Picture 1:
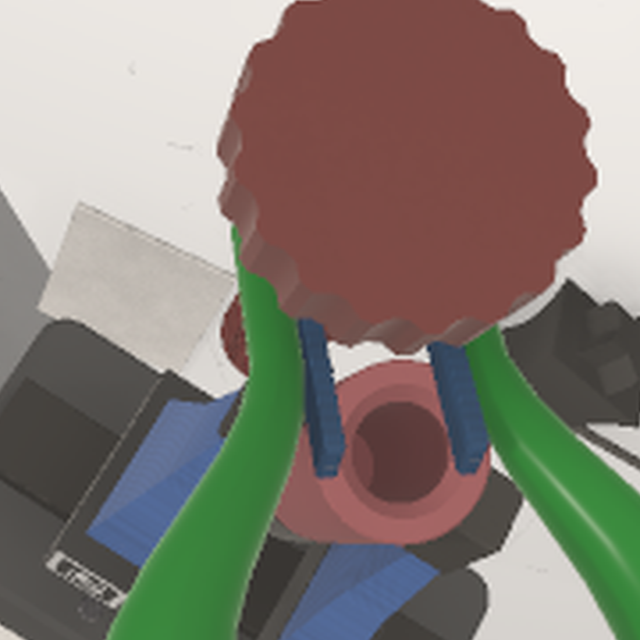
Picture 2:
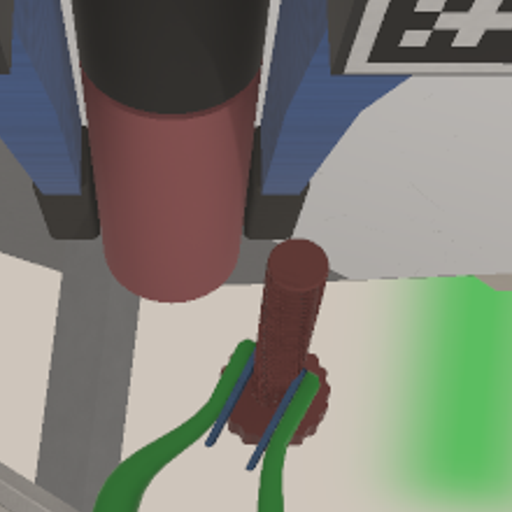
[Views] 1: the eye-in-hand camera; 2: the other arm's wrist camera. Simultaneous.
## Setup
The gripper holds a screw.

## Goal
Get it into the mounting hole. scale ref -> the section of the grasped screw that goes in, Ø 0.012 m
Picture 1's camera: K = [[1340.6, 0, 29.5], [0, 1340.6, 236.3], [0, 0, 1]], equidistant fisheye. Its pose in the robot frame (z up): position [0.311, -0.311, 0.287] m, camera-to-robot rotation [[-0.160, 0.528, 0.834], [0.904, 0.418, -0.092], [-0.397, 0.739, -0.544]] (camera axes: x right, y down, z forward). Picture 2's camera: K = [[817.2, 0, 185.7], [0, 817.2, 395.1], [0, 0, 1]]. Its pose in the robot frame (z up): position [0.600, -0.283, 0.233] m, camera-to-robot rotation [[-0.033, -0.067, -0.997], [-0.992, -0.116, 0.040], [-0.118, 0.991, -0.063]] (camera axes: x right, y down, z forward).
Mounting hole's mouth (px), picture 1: (405, 451)
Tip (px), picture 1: (267, 336)
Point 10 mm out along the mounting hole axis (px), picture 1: (427, 446)
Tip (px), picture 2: (298, 263)
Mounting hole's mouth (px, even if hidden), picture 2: (171, 246)
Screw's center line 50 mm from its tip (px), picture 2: (277, 371)
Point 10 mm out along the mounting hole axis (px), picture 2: (171, 278)
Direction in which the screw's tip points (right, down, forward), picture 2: [-0.02, -0.38, -0.92]
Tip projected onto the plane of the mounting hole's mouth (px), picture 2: (304, 239)
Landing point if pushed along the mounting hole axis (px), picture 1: (257, 344)
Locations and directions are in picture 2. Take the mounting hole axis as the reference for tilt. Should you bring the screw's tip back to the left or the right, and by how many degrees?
The right, 2°
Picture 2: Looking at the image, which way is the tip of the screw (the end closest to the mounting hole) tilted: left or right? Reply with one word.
left
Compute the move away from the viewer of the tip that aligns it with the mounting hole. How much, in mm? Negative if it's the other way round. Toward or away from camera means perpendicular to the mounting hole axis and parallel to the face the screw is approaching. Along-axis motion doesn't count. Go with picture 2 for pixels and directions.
-4.6
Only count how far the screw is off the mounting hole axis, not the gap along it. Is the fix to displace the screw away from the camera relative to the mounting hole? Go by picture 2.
No
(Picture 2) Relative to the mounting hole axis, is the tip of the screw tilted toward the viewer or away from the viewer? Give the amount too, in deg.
Toward, 3 degrees
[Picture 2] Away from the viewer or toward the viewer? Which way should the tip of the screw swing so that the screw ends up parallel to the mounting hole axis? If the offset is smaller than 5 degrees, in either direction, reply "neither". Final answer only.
neither
